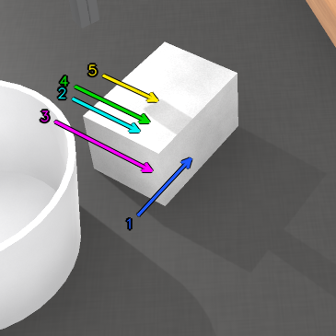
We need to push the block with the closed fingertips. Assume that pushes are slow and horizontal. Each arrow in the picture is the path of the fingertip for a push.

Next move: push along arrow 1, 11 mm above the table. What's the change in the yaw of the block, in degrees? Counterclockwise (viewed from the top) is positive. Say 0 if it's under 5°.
26
